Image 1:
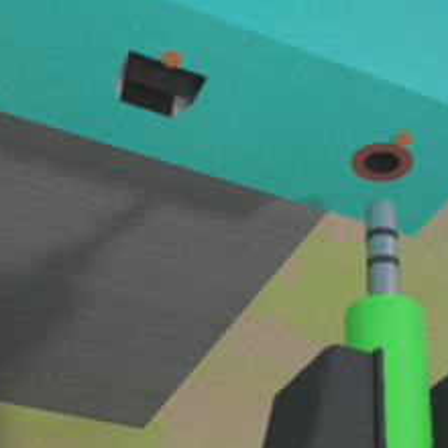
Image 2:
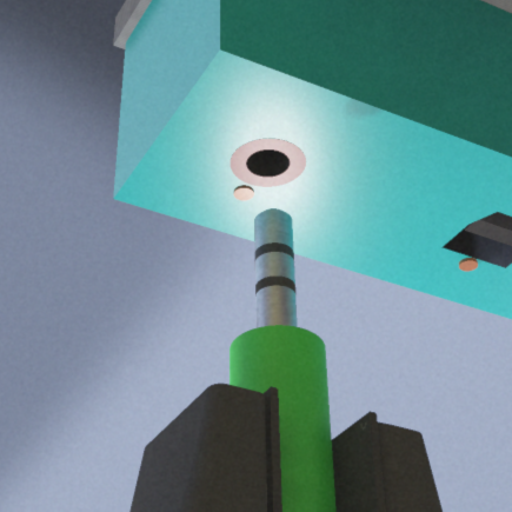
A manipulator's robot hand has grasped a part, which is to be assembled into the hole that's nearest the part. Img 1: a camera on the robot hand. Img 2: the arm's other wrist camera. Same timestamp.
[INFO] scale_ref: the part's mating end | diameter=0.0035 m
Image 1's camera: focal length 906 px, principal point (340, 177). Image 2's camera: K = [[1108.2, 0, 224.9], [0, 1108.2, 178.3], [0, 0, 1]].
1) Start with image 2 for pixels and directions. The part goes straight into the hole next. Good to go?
Yes. It's lined up and straight, so push it straight in.
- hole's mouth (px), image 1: (381, 162)
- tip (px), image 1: (380, 205)
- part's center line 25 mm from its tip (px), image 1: (388, 416)
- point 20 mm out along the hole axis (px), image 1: (387, 312)
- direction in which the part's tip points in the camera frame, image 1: [0.00, -0.78, 0.62]
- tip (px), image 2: (273, 216)
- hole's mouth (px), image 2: (268, 163)
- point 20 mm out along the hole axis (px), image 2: (273, 346)
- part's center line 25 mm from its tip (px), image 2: (281, 474)
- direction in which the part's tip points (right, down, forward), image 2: [0.00, -0.78, 0.63]
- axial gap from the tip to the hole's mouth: 6 mm
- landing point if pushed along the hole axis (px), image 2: (271, 163)
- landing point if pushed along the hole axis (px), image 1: (379, 162)
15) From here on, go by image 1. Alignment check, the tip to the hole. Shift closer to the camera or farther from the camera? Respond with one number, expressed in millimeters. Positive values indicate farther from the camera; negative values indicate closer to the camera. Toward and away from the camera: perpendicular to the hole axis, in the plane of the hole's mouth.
0
